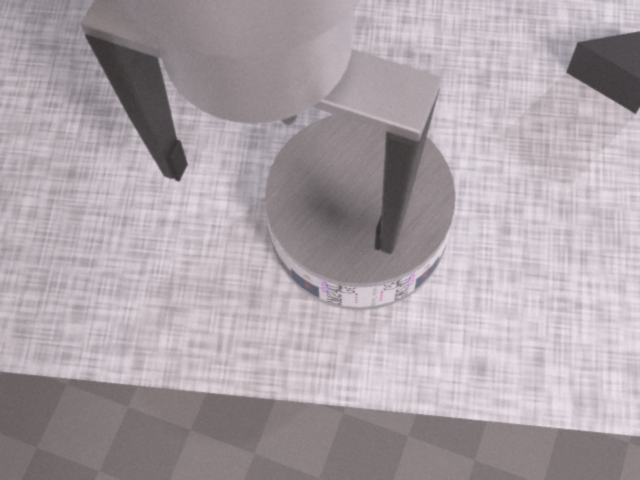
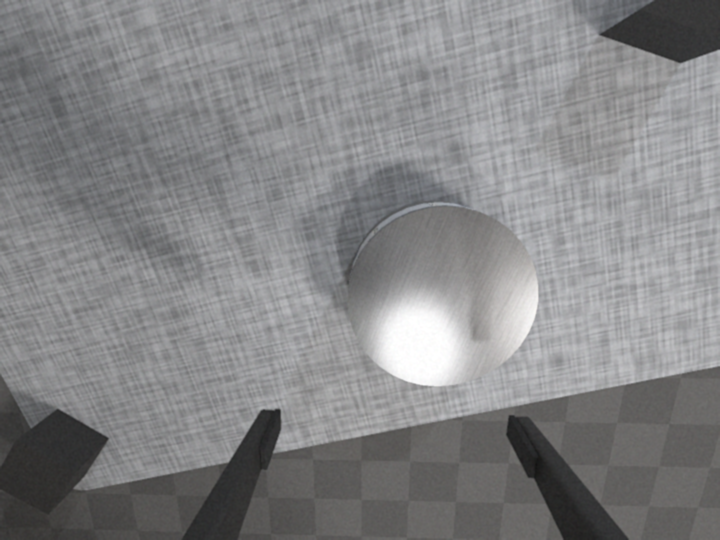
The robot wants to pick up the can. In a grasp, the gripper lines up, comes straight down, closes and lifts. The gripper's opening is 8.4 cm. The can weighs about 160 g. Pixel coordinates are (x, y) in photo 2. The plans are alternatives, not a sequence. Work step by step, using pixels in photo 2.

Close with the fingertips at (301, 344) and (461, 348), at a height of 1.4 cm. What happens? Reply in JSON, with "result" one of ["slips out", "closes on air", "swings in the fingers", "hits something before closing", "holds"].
Way in: a finger hits the can at (476, 361).
Answer: {"result": "hits something before closing"}

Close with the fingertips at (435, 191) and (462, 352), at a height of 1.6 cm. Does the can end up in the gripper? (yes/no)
Way in: a finger hits the can at (480, 372).
Answer: no
